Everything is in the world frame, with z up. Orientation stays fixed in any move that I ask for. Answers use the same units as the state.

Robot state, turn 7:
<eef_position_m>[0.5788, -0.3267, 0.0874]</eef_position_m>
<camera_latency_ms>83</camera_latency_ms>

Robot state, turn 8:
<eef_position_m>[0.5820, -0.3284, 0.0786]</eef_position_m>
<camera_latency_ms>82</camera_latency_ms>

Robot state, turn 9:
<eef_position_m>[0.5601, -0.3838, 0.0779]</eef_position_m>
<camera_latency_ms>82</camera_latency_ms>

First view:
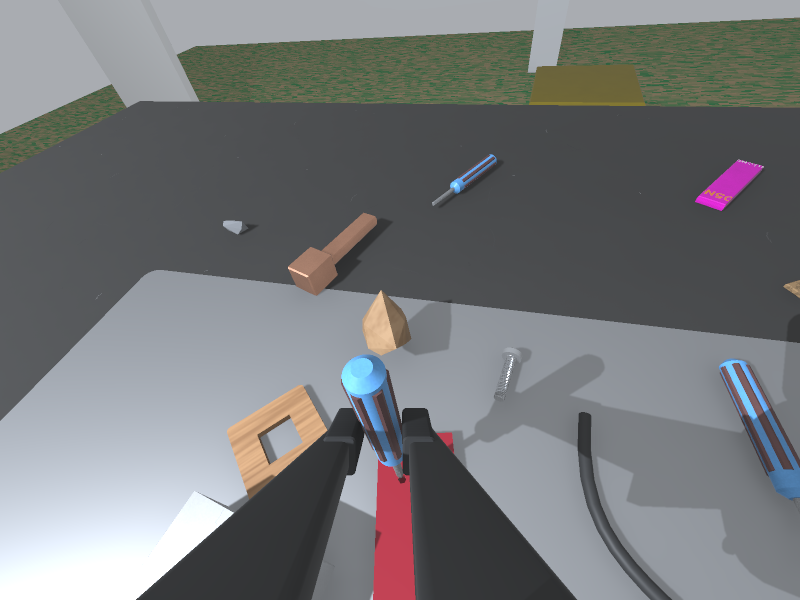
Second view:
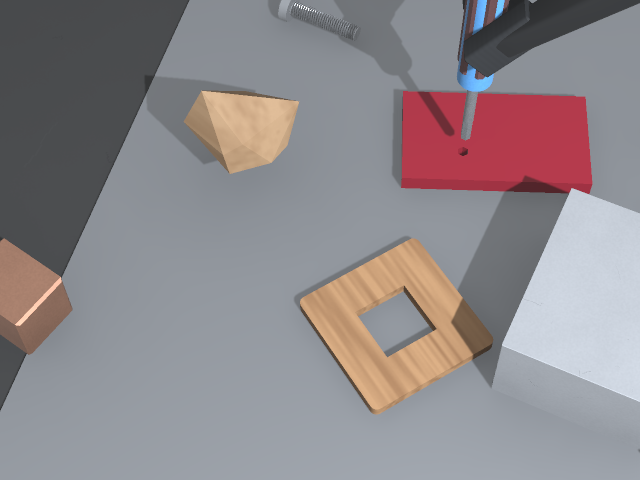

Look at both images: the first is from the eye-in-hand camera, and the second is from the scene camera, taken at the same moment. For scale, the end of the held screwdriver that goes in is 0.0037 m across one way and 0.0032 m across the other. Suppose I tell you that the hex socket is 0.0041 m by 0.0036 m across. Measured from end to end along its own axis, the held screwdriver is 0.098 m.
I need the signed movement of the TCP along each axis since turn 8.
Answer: [-0.0219, -0.0554, -0.0007]
